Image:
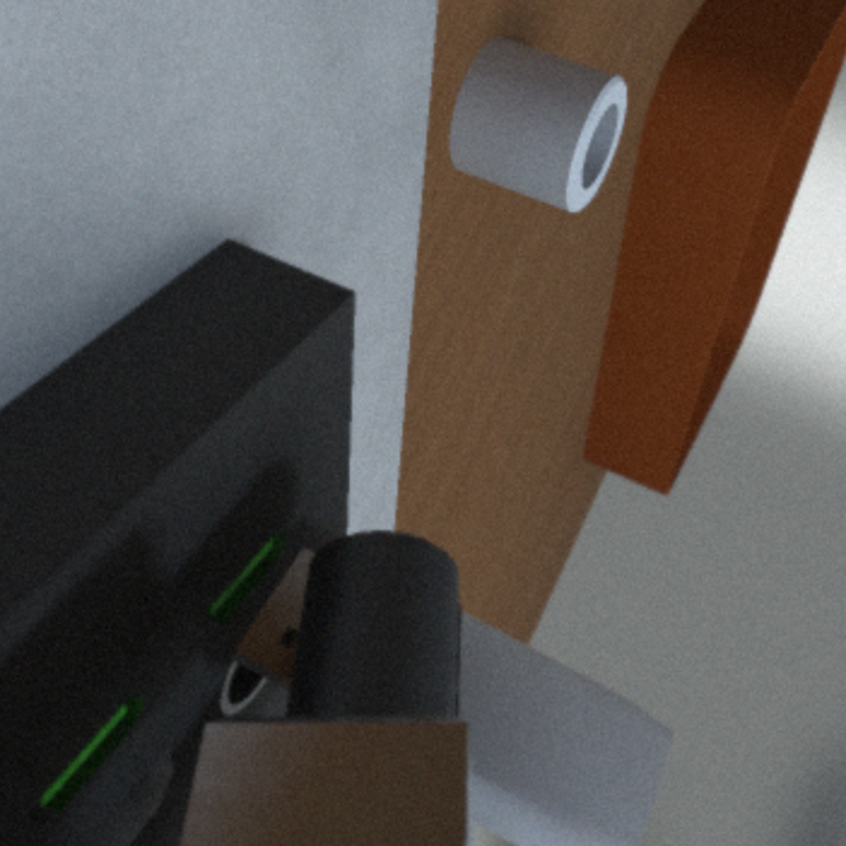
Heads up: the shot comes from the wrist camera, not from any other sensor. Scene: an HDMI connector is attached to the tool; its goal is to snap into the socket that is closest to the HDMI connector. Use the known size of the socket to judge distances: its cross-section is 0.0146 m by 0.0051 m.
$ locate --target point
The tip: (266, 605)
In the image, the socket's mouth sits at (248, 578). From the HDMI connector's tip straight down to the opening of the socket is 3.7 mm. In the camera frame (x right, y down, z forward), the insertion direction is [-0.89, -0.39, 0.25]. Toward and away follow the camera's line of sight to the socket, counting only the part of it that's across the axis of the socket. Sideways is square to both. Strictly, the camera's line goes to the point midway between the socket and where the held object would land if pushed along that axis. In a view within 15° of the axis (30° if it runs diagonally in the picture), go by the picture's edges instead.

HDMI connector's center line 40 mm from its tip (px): (596, 780)
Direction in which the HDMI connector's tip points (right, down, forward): [-0.89, -0.45, 0.06]
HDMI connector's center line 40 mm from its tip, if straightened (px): (603, 779)
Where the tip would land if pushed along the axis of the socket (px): (238, 590)
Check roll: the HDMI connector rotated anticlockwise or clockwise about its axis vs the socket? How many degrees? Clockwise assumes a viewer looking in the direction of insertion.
Anticlockwise, 5°
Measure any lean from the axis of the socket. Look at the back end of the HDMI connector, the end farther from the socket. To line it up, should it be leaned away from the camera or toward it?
Toward it
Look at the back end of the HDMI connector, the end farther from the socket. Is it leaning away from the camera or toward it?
Away
